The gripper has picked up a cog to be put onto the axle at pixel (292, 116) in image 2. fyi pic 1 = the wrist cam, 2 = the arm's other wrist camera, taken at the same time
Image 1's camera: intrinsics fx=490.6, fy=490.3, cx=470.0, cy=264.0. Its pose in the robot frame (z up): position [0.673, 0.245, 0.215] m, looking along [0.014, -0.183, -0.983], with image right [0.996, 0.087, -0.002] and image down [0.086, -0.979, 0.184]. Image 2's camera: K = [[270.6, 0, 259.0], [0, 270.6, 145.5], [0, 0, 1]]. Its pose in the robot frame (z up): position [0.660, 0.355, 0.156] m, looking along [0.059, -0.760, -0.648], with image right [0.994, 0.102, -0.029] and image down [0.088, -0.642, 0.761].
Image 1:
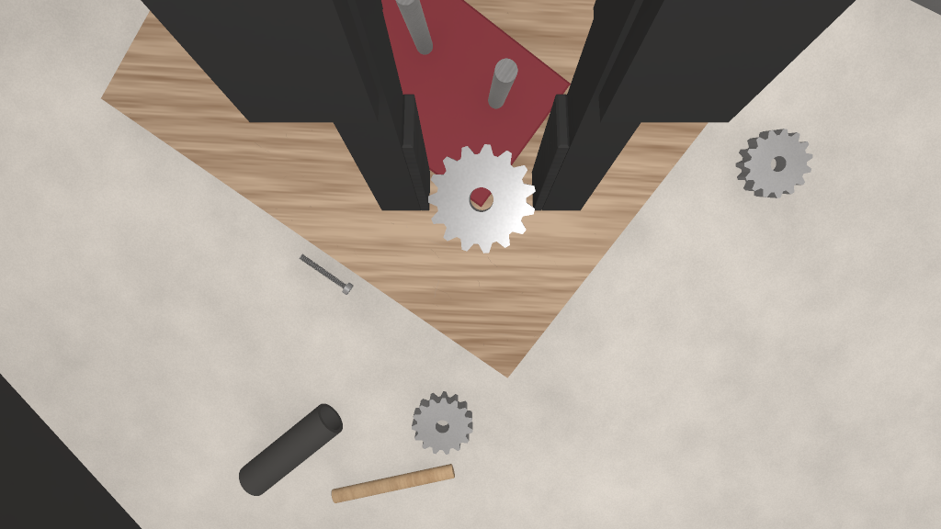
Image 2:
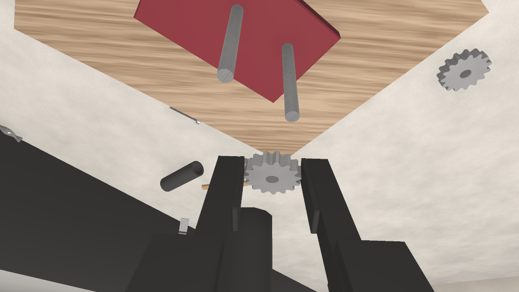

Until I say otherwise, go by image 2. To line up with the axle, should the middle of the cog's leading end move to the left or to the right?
Right
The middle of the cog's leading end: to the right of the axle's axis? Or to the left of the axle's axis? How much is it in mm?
Left, 10.2 mm
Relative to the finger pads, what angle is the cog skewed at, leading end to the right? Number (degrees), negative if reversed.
3.2
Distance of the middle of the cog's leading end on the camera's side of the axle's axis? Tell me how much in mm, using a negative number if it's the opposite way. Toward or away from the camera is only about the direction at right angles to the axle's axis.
-35.0
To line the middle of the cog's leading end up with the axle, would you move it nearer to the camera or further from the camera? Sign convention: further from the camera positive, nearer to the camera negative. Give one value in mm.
-35.0
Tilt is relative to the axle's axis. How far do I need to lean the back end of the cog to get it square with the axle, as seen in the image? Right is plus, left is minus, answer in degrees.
3.1°
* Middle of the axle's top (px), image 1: (506, 70)
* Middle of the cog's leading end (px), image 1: (482, 198)
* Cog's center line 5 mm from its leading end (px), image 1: (481, 199)
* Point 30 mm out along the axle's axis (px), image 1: (515, 42)
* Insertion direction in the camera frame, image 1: [0.00, -0.18, 0.98]
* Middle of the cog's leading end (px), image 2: (272, 168)
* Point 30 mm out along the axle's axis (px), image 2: (296, 172)
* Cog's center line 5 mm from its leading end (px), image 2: (272, 175)
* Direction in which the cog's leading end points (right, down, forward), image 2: [0.08, -0.76, 0.64]
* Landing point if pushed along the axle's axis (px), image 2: (272, 164)
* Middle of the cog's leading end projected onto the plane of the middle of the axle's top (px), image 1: (481, 197)
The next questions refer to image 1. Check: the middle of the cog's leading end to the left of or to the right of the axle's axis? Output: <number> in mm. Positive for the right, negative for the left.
-6.7
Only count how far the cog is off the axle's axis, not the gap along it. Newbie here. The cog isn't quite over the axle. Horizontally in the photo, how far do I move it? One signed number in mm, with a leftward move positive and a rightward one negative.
-6.7 mm
